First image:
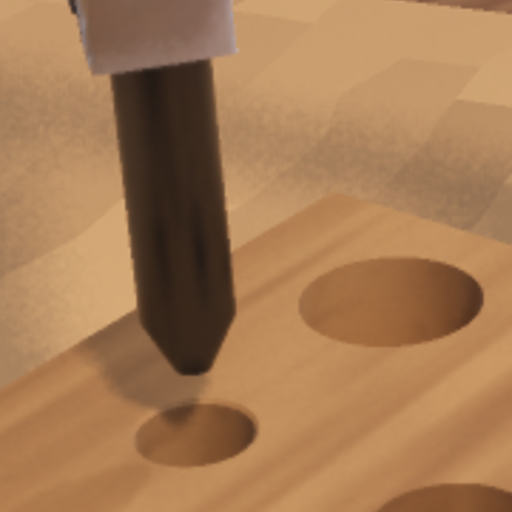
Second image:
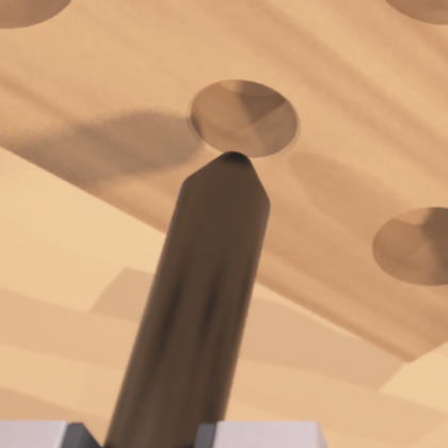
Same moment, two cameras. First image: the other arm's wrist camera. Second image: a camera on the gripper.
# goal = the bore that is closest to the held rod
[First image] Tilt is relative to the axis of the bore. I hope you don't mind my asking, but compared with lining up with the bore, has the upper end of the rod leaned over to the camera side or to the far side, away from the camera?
Far side
